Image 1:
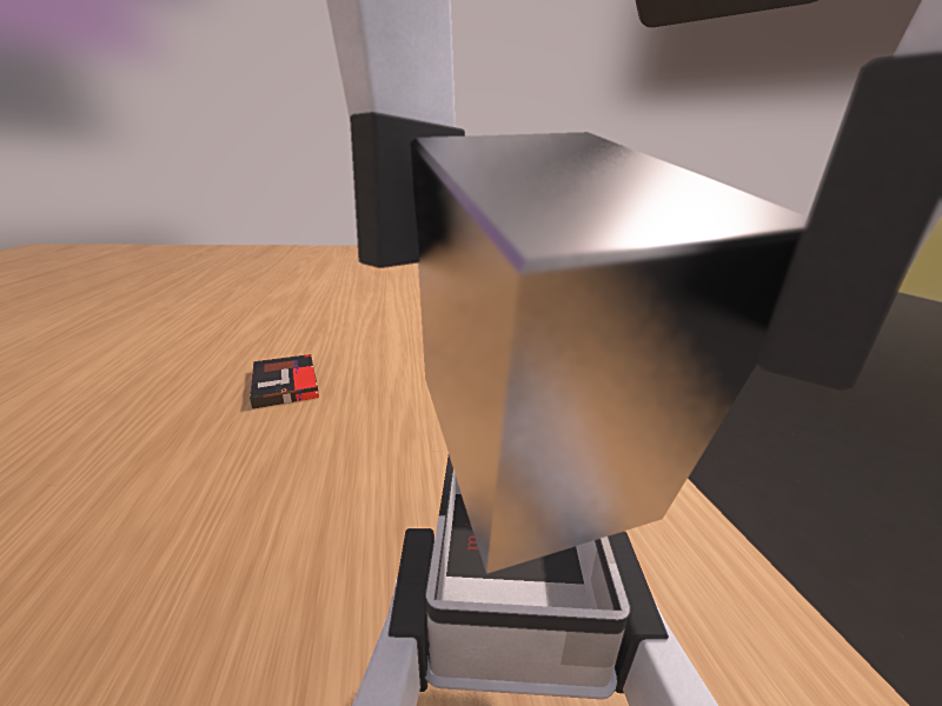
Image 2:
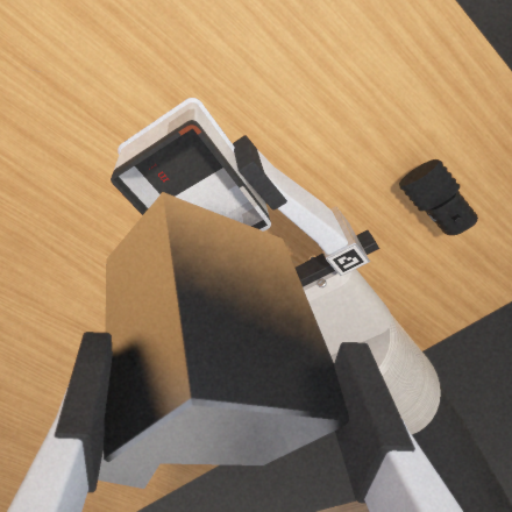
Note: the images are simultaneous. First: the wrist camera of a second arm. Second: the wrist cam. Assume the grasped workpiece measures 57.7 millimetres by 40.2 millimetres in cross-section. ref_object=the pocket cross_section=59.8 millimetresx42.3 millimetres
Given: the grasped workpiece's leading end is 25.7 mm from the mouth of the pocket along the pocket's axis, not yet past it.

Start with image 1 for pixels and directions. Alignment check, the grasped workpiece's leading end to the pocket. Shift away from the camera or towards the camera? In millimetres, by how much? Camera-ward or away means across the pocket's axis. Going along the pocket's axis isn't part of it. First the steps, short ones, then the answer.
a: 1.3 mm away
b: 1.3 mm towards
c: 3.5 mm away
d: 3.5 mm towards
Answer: Image 1: leading end at [524, 440], pocket at [519, 505]
Image 2: leading end at [196, 246], pocket at [192, 202]
Let g be the gap along the axis, d the offset away from image 1's camera, and s the offset to the right in image 1
s ≈ -0.1 mm
In image 1 it looks 16.0 mm out along the axis: 0.72 g + 0.7 d = 16.0
In image 2 it looks 17.2 mm out along the axis: 0.57 g - 0.72 d - 0.4 s = 17.2
Solving: g = 25.7 mm, d = -3.5 mm
=> c
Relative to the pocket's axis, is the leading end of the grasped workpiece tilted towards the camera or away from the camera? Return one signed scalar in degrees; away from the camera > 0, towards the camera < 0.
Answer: 14
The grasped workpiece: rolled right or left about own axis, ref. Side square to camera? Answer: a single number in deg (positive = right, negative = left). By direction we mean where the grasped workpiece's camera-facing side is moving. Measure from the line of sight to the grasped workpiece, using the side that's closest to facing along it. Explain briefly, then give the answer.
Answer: Across its leading end, its midline runs from [452, 456] to [590, 425]
Square to the camera, that would run from [453, 426] to [600, 455]
So it's rolled about 30° right
=> 30
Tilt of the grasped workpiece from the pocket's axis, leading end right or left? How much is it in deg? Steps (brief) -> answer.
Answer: Leading end at [524, 440]
50 mm back along its center line: [553, 262]
If it were straight, that would be at [541, 242]
The difference has a component of 12.8 px right
At about 5.19 px/mm, that's 12.8 / 5.19 = 2.5 mm
Its back end leans asin(2.5 / 50) = 3° that way, so its leading end points left
=> Left, 3°
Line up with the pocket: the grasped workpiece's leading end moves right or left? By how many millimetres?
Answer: Right, 0.1 mm
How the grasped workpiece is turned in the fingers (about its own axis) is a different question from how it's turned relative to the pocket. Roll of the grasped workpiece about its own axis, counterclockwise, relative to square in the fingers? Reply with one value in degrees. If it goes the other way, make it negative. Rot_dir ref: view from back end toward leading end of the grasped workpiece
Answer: -33
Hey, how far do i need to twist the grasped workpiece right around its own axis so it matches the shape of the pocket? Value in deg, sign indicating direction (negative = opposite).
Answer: -20
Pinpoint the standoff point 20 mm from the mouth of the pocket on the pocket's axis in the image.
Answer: [524, 450]
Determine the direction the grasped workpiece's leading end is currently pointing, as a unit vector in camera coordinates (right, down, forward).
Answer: [-0.02, 0.78, 0.62]
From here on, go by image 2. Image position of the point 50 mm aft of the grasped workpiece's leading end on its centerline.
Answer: [222, 379]
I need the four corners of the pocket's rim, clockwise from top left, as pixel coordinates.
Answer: [113, 179], [192, 128], [268, 225], [193, 264]
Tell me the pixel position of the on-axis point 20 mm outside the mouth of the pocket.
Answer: [192, 231]
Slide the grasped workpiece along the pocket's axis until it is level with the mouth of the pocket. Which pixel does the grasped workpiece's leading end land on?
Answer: [196, 208]
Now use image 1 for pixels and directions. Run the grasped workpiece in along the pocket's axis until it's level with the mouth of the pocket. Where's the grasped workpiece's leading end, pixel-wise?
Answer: [517, 514]
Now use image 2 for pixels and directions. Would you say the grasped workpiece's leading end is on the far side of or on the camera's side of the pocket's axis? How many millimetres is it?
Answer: Far side, 3.1 mm
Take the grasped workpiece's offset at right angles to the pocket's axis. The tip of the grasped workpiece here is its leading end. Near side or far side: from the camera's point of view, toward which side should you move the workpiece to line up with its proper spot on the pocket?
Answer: Near side
